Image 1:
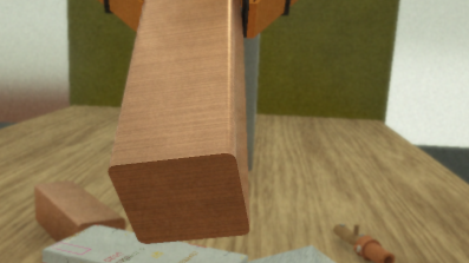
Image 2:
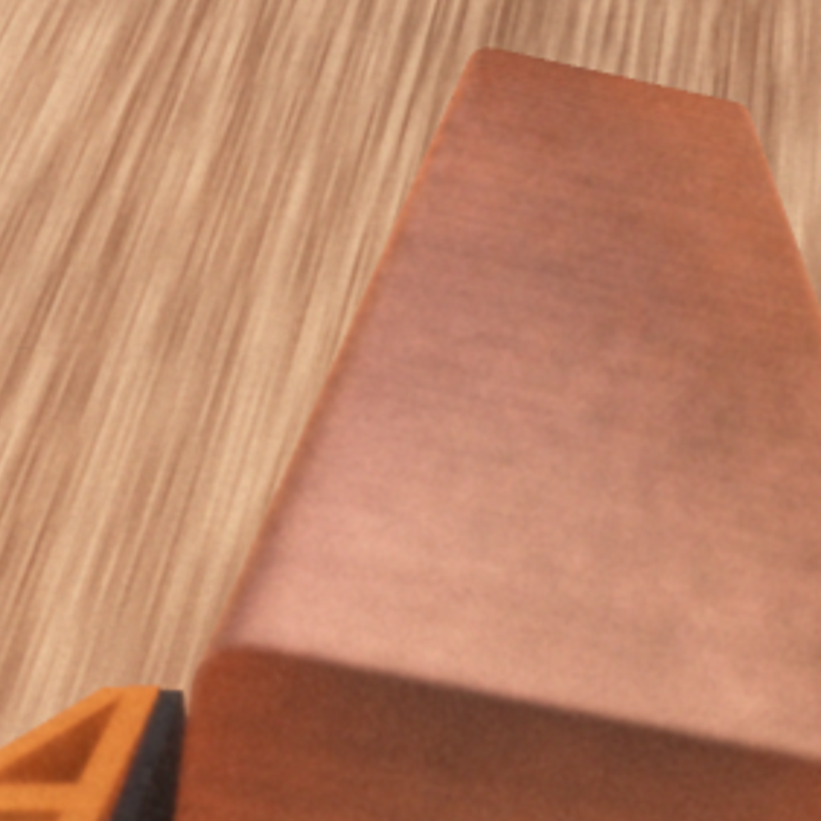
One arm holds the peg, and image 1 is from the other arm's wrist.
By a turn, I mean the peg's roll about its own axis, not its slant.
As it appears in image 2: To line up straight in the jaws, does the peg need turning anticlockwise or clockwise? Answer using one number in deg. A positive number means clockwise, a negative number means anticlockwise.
-12
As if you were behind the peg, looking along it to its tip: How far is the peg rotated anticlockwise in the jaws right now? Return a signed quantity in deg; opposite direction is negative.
-12
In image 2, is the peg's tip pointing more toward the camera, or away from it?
Away
